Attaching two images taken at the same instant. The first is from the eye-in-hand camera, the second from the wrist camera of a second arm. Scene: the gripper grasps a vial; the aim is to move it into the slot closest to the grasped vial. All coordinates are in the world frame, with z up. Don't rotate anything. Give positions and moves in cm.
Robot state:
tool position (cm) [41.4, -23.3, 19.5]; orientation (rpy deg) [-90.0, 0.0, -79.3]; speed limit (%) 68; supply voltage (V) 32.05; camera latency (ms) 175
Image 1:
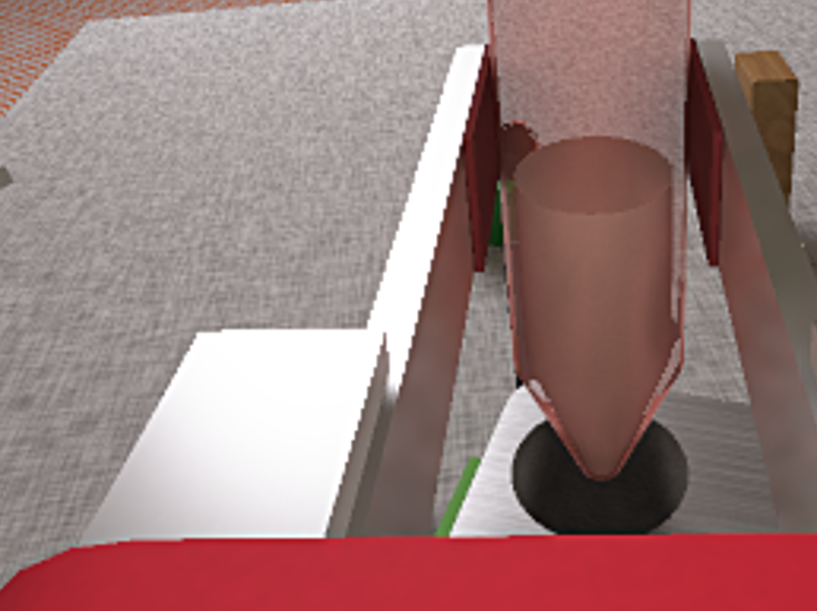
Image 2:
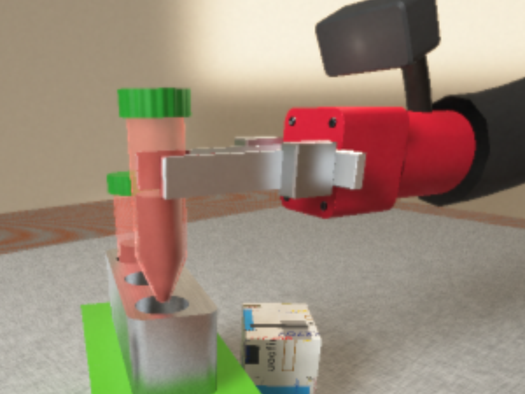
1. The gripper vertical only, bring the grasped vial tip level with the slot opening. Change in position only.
[0.0, 0.0, -0.2]
